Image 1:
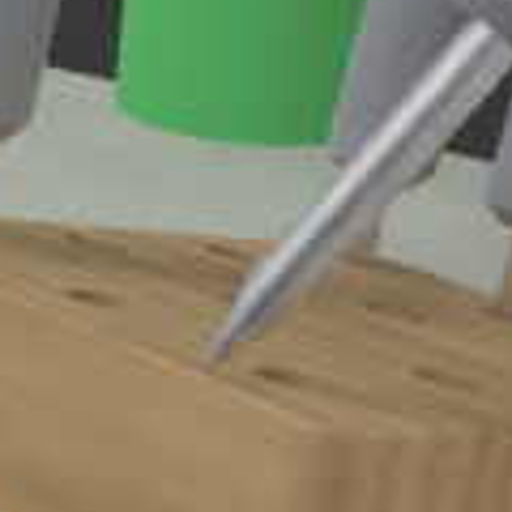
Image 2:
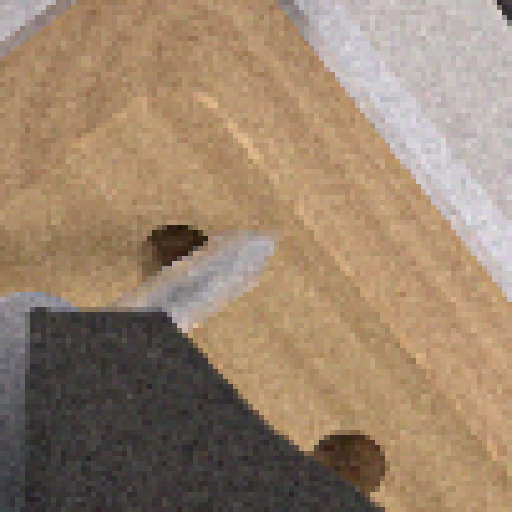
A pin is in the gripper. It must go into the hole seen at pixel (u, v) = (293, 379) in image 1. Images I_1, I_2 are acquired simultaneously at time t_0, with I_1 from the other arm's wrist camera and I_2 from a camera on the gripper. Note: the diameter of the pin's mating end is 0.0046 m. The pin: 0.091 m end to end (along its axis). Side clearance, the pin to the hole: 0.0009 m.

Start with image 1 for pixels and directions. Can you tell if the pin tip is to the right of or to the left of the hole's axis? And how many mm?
left, 7 mm

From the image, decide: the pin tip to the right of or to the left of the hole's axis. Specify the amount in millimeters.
left, 7 mm

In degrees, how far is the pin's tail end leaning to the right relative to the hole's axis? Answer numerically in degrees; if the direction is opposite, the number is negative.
25.9

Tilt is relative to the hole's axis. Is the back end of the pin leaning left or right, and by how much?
Right, 25.9°

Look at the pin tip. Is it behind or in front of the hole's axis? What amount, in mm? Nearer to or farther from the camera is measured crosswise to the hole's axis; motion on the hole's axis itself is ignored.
in front, 5 mm

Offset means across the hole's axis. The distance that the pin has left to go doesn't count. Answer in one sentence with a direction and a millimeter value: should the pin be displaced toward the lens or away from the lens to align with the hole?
It should be displaced 5 mm away from the lens.

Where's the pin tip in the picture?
(209, 365)

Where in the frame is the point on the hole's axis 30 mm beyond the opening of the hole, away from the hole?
(395, 8)

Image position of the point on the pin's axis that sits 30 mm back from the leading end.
(471, 65)

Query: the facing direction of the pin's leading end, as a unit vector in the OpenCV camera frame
[-0.62, 0.74, 0.26]

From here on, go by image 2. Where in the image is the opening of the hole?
(177, 263)

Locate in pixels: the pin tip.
(277, 234)

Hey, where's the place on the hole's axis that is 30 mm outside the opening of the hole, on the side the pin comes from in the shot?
(156, 458)

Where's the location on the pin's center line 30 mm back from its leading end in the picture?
(82, 362)

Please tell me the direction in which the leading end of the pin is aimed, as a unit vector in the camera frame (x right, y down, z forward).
[0.48, -0.30, 0.83]

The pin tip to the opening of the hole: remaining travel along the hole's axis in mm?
0 mm

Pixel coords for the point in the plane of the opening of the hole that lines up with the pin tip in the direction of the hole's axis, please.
(277, 232)

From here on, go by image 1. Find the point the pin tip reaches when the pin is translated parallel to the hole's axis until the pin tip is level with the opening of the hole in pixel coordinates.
(208, 369)

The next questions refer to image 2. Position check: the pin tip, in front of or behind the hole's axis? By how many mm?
in front, 3 mm

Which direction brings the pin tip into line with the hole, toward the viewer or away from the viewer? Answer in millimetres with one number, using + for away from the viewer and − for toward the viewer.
3
